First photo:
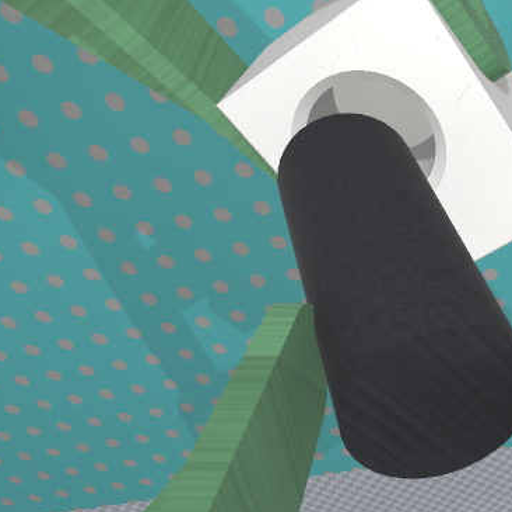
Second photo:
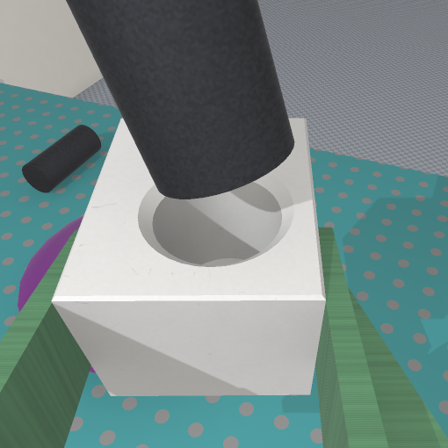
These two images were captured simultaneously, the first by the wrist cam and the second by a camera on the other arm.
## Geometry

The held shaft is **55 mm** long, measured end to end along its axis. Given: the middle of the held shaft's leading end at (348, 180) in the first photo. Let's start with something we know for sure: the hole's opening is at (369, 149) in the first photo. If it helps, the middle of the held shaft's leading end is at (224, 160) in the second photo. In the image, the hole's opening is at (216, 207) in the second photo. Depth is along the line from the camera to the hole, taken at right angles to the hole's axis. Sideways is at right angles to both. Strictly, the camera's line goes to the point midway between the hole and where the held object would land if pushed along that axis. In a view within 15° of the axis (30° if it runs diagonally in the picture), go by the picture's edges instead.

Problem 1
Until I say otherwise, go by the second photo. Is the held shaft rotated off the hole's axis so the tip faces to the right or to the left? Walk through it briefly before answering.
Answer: Tip at (224, 160)
20 mm back along its center line: (171, 17)
If it were straight, that would be at (212, 20)
The difference has a component of 40.5 px to the left
At about 8.23 px/mm, that's 40.5 / 8.23 = 4.9 mm
Its back end leans asin(4.9 / 20) = 14° that way, so its tip points to the right
Answer: Right

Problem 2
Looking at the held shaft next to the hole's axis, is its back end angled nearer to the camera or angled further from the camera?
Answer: Further

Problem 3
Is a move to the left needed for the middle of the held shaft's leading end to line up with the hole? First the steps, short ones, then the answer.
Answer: Tip at (224, 160), hole at (216, 207)
Gap along the axis ≈ 10.0 mm
Pushed straight in, it lands at (228, 208)
Its miss has a component of 12.0 px to the right
Scale that way ≈ 5.93 px/mm
Offset = 12.0 / 5.93 = 2.0 mm
Answer: Yes
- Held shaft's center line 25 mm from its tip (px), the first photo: (382, 263)
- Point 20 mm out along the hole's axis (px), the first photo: (349, 205)
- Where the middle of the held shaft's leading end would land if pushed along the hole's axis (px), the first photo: (359, 154)

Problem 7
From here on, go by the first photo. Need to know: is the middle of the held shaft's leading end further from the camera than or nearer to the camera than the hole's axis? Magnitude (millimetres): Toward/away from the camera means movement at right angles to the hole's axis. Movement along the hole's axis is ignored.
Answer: Further, 1.6 mm
